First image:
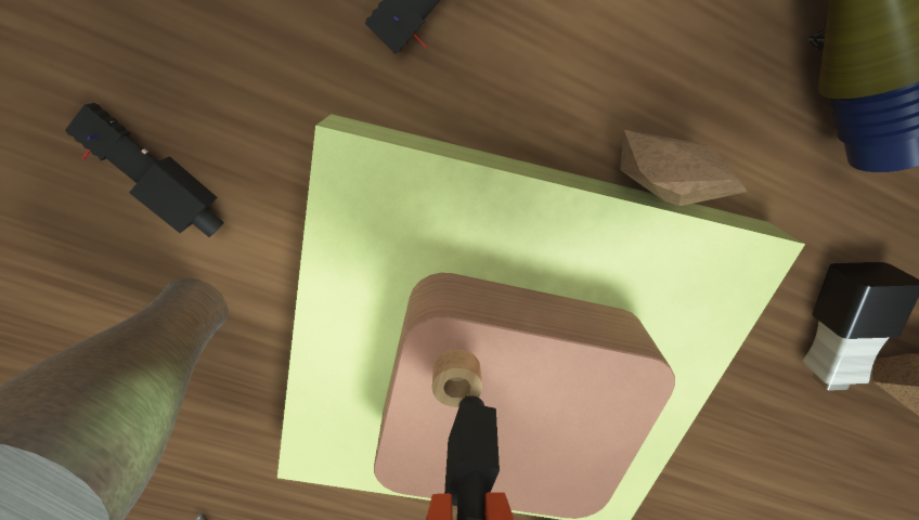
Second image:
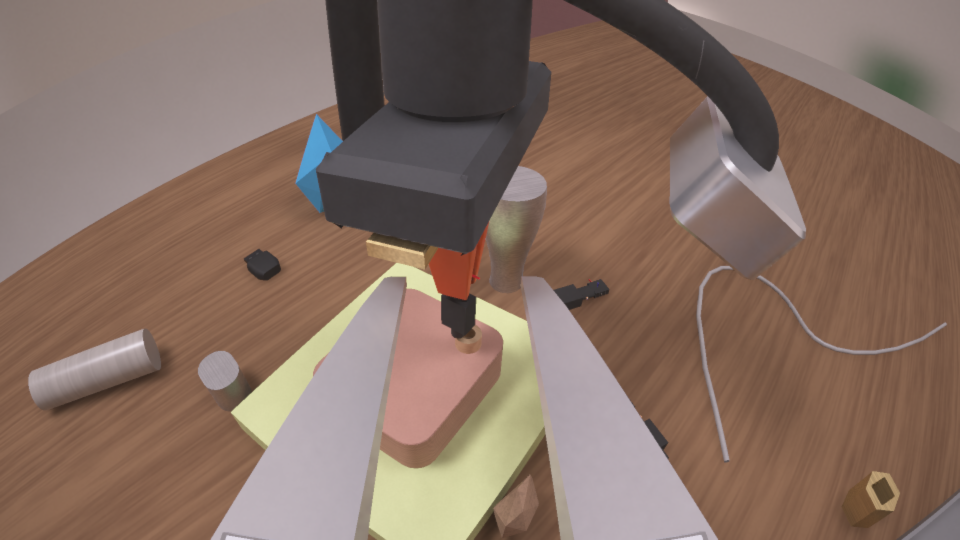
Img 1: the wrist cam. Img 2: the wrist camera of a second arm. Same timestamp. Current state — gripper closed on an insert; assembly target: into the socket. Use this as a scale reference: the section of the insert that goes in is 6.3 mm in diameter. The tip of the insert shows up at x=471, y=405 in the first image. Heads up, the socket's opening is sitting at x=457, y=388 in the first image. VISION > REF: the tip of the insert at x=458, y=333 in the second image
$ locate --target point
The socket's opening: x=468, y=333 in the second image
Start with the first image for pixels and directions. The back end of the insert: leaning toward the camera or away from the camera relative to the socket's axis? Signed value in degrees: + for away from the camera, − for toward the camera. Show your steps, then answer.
If it were straight, the insert would be seen about 43° from end-on
It's seen about 43° from end-on
Its back end leans 43 - 43 = 0°
Answer: 0
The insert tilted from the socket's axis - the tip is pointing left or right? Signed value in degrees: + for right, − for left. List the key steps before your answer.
Tip at x=471, y=405
20 mm back along its center line: x=471, y=474
If it were straight, that would be at x=476, y=474
The difference has a component of 4.9 px left
At about 4.83 px/mm, that's 4.9 / 4.83 = 1.0 mm
Its back end leans asin(1.0 / 20) = 3° that way, so its tip points right
Answer: 3
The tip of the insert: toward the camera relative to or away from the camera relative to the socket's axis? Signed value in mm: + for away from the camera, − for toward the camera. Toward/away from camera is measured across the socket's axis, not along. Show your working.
The first image: tip at x=471, y=405, socket at x=457, y=388
The second image: tip at x=458, y=333, socket at x=468, y=333
Let g be the gap along the axis, d the offset away from the first image's camera, and s the offset to the right in the first image
s ≈ 3.4 mm
In the first image it looks 4.2 mm out along the axis: 0.66 g + 0.75 d - 0.02 s = 4.2
In the second image it looks -4.6 mm across the axis (right is positive): -0.96 d - 0.3 s = -4.6
Solving: g = 2.2 mm, d = 3.7 mm
Answer: 3.7
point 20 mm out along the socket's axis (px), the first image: x=458, y=453
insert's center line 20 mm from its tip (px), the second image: x=458, y=301
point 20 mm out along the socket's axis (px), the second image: x=468, y=303
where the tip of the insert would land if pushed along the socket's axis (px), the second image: x=458, y=336
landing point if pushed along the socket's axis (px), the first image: x=471, y=399
